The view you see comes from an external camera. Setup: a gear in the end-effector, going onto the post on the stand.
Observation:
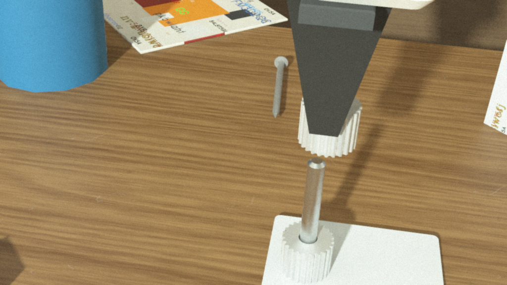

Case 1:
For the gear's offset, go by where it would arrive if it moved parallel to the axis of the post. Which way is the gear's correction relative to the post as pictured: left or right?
Left

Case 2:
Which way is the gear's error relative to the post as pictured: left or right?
Right

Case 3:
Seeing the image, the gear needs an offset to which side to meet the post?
The left
